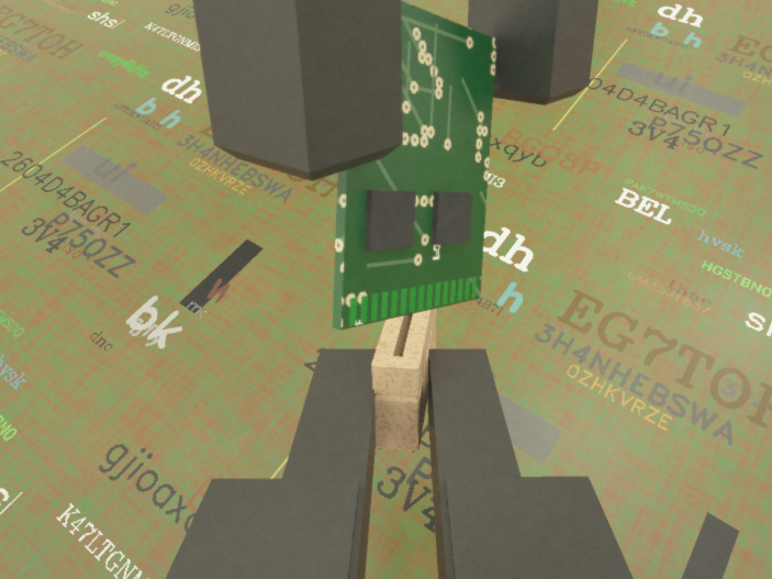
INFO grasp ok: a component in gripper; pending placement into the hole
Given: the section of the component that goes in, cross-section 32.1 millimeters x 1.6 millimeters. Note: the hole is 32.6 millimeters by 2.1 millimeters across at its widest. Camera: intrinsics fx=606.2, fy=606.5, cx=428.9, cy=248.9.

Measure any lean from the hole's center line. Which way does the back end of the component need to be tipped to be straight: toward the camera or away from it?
The back end needs to be tipped toward the camera.

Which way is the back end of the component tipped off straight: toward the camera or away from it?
The back end is tipped away from the camera.

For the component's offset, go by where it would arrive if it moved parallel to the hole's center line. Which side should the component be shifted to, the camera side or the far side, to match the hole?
The far side, 47.2 mm.

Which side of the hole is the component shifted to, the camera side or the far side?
The camera side, 47.2 mm.

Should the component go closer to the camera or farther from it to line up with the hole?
Farther

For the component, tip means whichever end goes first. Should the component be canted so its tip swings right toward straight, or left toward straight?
Right

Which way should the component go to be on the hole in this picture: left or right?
left

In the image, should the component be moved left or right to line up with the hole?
Left

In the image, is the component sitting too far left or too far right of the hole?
Right
